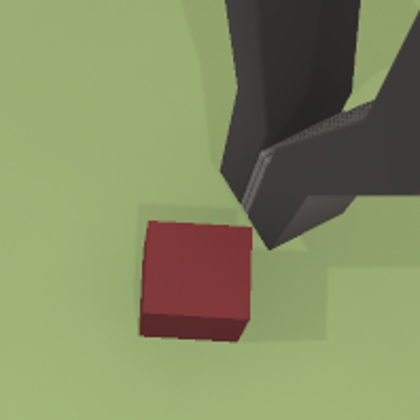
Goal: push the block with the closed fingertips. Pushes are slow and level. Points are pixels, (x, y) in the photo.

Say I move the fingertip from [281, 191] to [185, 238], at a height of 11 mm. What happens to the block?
It slides, and turns counterclockwise by about 25° (seen from above).
